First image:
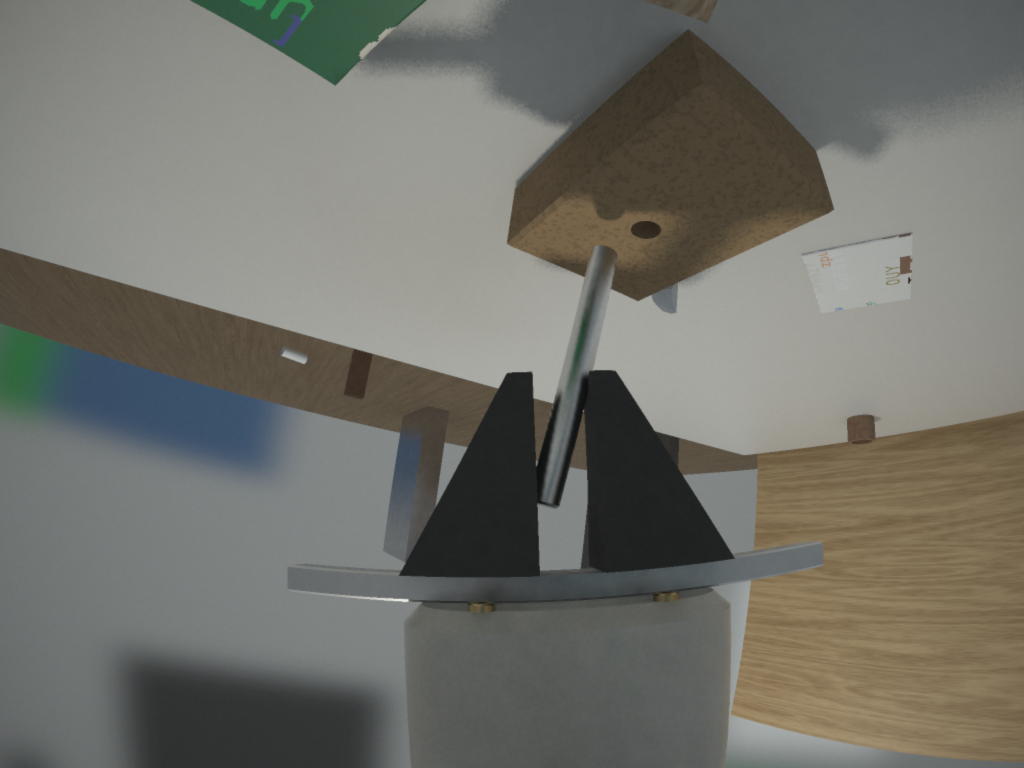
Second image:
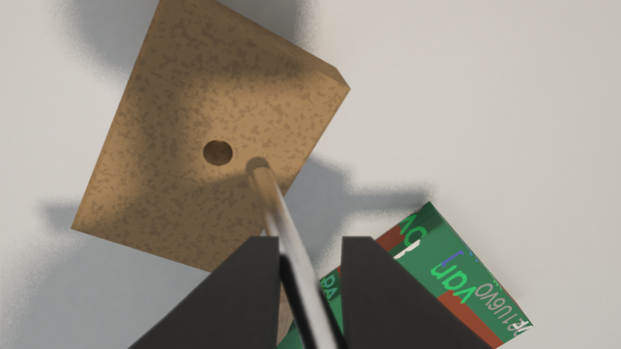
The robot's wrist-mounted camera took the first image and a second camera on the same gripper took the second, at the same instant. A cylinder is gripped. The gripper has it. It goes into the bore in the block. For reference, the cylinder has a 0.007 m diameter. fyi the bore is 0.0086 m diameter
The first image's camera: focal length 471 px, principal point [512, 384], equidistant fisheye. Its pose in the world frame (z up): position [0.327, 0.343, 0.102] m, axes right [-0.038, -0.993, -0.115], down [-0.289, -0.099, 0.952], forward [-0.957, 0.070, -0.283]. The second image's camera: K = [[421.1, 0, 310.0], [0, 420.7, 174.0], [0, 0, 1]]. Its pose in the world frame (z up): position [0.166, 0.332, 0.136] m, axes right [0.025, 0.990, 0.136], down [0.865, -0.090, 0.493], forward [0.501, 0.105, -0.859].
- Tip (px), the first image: [604, 251]
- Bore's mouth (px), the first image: [646, 230]
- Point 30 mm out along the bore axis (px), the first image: [646, 328]
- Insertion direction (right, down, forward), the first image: [0.12, -0.95, 0.28]
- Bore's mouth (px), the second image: [218, 153]
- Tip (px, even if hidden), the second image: [260, 177]
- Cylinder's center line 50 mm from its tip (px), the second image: [313, 316]
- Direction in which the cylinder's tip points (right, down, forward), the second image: [-0.29, -0.49, 0.82]
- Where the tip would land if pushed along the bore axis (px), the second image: [259, 158]
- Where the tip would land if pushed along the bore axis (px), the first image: [605, 218]

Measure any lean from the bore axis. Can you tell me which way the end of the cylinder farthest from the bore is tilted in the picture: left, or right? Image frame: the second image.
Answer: Right

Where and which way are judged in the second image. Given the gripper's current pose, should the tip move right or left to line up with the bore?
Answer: Left

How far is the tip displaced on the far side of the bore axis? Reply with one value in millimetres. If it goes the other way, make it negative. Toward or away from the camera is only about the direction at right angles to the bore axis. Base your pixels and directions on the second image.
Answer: +1.6

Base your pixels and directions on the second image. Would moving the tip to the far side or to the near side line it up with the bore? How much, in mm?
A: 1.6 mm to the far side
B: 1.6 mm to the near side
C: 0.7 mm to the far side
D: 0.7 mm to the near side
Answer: B

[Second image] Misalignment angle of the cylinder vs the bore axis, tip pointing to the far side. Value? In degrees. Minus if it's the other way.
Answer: 0

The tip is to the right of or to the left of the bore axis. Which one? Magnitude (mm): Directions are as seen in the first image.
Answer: Left, 11.1 mm

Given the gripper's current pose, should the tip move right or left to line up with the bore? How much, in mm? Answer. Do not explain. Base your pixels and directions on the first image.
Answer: Right, 11.1 mm
